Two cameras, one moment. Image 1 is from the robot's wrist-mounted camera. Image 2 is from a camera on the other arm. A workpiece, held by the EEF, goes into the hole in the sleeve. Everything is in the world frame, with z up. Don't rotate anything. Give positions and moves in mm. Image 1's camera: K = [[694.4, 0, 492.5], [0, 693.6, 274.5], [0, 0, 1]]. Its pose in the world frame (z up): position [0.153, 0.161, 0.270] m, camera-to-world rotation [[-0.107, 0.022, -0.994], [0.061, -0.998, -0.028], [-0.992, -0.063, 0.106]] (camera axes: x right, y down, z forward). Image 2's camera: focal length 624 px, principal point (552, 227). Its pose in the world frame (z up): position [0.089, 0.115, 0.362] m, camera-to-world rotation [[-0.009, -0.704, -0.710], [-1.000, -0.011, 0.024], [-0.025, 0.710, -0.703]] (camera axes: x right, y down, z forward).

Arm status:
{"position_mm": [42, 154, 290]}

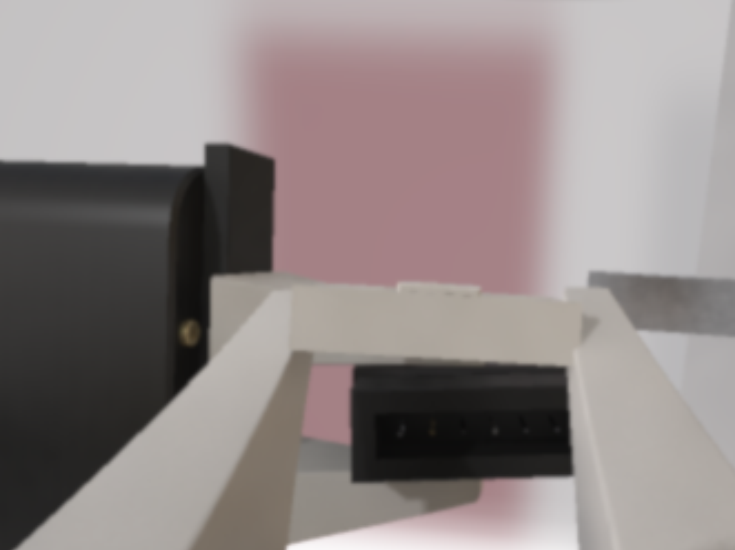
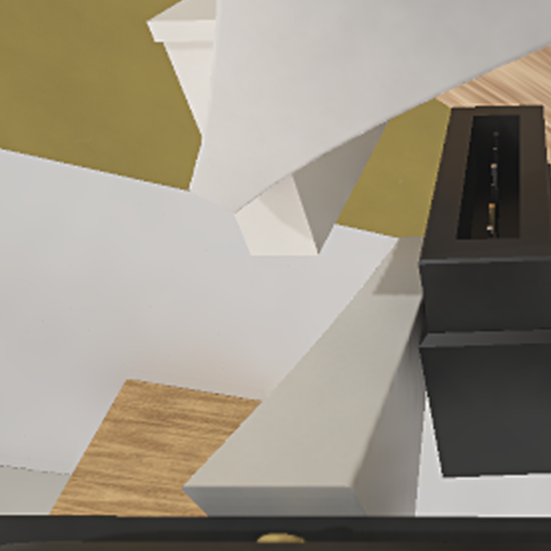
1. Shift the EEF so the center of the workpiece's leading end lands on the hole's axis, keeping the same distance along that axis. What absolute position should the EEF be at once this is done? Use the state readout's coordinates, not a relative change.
[41, 131, 282]
